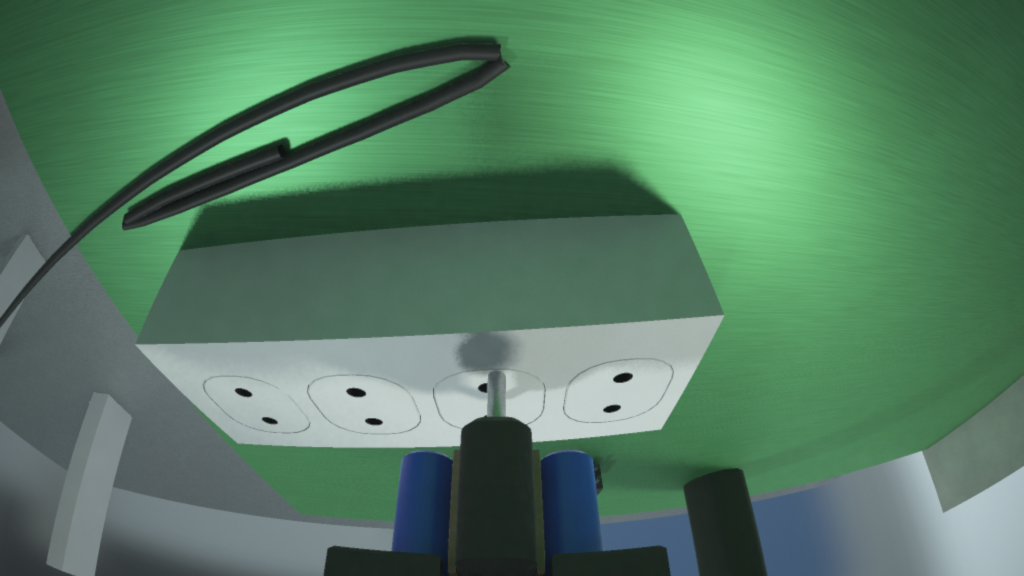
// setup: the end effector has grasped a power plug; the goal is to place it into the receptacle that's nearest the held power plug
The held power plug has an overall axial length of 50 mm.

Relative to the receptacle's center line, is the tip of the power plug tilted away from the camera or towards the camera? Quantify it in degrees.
away, 6 deg
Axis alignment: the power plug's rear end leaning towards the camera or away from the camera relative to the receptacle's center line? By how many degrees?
towards, 6 deg
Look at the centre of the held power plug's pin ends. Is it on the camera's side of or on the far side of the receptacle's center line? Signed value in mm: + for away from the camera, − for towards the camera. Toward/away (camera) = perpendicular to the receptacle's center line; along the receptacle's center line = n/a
-11.5
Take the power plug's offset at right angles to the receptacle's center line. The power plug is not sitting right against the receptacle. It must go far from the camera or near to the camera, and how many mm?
Far from the camera, by 11.5 mm.
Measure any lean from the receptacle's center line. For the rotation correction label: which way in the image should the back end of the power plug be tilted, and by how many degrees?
Right, 3°
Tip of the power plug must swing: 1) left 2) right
1
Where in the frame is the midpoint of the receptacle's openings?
(490, 403)
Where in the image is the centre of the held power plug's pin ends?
(497, 396)
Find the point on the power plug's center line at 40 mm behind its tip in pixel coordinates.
(497, 545)
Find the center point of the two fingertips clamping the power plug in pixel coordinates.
(497, 466)
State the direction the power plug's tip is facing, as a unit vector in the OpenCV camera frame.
[-0.01, -0.69, 0.73]
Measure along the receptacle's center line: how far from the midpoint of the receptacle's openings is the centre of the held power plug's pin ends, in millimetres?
3.7 mm
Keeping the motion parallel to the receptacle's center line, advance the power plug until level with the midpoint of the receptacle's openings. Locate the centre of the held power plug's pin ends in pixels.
(496, 383)
